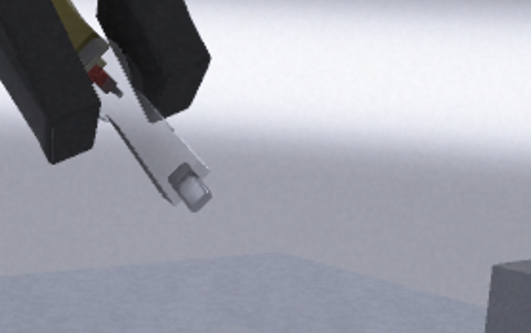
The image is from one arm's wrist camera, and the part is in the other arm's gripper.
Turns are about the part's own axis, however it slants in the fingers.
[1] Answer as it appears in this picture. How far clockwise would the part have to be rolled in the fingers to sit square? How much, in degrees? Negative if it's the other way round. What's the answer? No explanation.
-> 30
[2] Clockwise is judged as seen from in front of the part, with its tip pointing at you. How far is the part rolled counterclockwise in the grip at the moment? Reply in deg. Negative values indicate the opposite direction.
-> 30
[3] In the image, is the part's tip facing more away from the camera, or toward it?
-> Toward
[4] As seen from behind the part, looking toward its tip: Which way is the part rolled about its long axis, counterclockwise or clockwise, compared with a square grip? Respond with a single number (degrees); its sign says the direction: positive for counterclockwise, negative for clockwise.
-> -30
